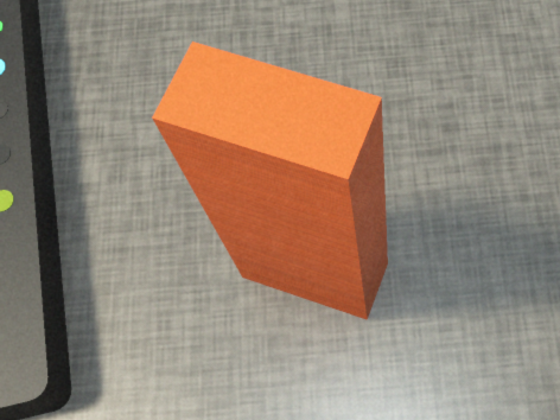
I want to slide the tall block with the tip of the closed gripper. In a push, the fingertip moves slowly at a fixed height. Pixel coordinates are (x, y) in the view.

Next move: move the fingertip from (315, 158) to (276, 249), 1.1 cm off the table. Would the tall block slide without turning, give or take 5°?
No.
